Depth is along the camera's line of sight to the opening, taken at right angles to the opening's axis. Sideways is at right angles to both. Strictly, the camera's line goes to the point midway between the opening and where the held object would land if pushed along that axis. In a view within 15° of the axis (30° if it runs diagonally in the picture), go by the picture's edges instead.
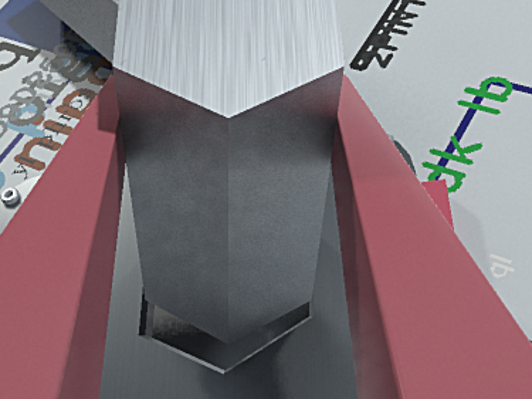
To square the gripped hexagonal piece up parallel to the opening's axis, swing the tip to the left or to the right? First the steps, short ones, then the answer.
Tip at [228, 258]
50 mm back along its center line: [228, 87]
If it were straight, that would be at [149, 81]
The difference has a component of 68.6 px to the right
At about 6.53 px/mm, that's 68.6 / 6.53 = 10.5 mm
Its upper end leans asin(10.5 / 50) = 12° that way, so its tip points to the left
Answer: Right
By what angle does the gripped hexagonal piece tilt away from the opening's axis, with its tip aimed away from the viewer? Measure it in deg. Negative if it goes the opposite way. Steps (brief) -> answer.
Tip at [228, 258]
50 mm back along its center line: [228, 87]
If it were straight, that would be at [149, 81]
The difference has a component of 30.8 px toward the viewer
At about 4.49 px/mm, that's 30.8 / 4.49 = 6.9 mm
Its upper end leans asin(6.9 / 50) = 8° that way, so its tip points away from the viewer
Answer: 8
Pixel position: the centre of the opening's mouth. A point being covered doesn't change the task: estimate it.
[225, 280]
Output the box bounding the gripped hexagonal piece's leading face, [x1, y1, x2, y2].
[145, 186, 310, 338]
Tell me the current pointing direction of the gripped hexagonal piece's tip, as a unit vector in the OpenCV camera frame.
[0.00, 0.63, 0.78]
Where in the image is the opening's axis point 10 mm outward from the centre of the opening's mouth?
[212, 252]
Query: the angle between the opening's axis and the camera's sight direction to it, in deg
35°
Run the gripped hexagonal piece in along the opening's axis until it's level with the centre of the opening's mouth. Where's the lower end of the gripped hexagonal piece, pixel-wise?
[235, 273]
